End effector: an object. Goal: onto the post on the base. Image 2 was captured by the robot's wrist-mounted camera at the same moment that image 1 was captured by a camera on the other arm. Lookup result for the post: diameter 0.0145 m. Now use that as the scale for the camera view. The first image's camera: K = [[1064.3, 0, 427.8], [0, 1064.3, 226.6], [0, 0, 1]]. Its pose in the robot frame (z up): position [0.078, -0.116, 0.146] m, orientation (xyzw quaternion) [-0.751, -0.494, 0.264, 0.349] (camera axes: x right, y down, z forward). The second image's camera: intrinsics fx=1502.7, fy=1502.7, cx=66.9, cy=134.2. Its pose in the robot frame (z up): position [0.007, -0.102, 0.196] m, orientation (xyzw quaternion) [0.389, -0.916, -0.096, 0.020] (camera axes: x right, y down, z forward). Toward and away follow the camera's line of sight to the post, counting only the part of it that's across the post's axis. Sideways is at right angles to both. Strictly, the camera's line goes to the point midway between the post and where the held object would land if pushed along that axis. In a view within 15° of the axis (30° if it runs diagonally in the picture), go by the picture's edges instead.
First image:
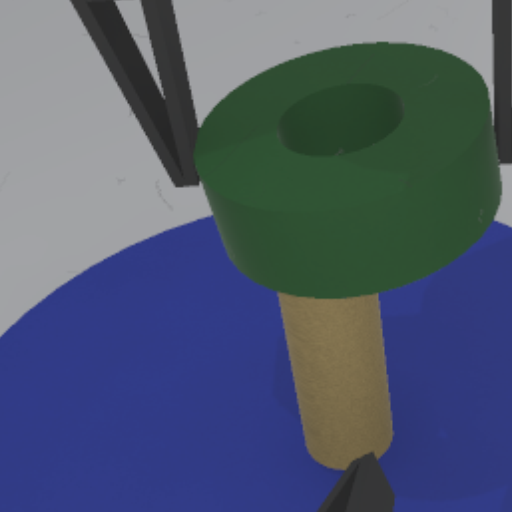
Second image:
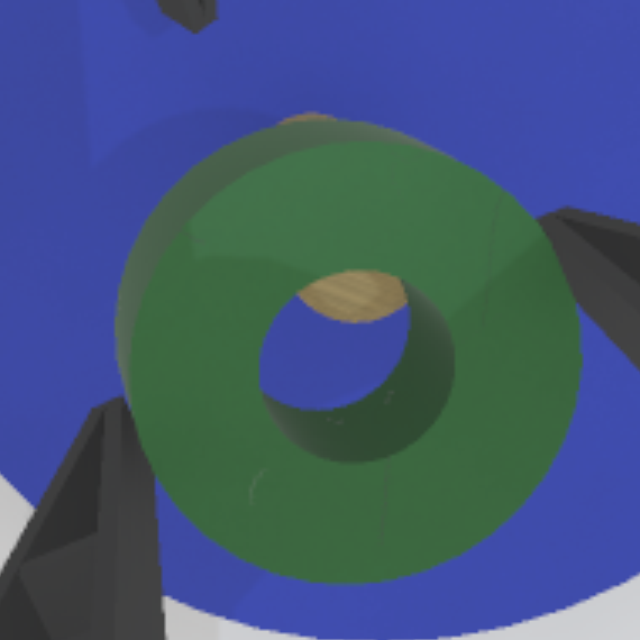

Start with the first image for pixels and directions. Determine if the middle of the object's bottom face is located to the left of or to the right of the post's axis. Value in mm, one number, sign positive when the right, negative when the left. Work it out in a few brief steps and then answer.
Leading end at (361, 203), post at (321, 245)
Gap along the axis ≈ 4.6 mm
Pushed straight on, it lands at (364, 228)
Its miss has a component of 44.9 px to the right
Scale that way ≈ 7.02 px/mm
Offset = 44.9 / 7.02 = 6.4 mm
Final answer: 6.4

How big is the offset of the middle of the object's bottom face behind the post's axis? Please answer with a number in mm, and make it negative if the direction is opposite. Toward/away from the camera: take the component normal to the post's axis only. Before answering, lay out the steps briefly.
The first image: leading end at (361, 203), post at (321, 245)
The second image: leading end at (320, 323), post at (360, 257)
Let g be the gap along the axis, d the offset away from the first image's camera, and s the offset to the right in the first image
s ≈ 6.4 mm
In the first image it looks 5.0 mm out along the axis: 0.78 g + 0.62 d - 0.02 s = 5.0
In the second image it looks 3.7 mm out along the axis: 0.31 g + 0.95 d = 3.7
Solving: g = 4.7 mm, d = 2.4 mm
Final answer: 2.4

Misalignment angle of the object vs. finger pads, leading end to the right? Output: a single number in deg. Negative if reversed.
6

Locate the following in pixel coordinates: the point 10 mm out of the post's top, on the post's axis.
(313, 188)

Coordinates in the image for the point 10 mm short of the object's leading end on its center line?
(347, 145)

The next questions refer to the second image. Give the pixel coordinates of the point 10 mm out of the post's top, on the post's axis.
(376, 287)

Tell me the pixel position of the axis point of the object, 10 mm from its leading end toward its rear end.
(345, 353)

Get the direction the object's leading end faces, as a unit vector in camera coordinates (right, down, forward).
[-0.06, -0.15, 0.99]

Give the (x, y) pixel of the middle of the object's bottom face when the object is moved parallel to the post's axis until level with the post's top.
(314, 308)

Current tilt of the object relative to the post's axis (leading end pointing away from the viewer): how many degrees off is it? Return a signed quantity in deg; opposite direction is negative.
0
